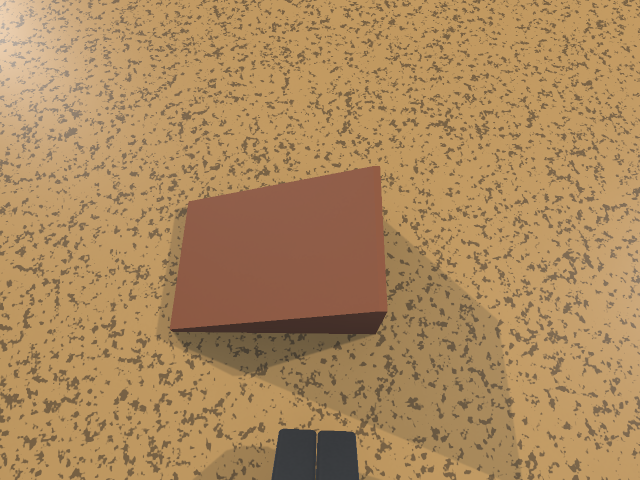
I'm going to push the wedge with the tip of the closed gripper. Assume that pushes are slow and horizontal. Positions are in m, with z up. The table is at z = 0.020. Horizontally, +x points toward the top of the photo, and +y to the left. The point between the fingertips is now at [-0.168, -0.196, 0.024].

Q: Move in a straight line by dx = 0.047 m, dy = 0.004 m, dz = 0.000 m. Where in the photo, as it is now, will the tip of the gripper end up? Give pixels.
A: [302, 275]

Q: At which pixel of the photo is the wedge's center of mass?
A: [301, 256]

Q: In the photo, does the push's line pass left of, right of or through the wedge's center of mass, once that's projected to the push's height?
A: Through it

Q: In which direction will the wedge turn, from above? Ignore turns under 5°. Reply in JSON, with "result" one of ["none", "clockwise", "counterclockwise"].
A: {"result": "none"}
